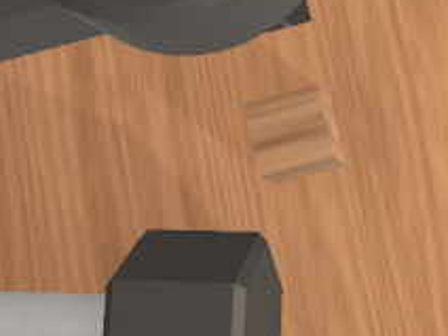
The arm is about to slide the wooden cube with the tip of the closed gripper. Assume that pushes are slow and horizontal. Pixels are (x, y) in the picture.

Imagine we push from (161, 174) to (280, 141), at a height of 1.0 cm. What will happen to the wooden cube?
It slides along with almost no turn.
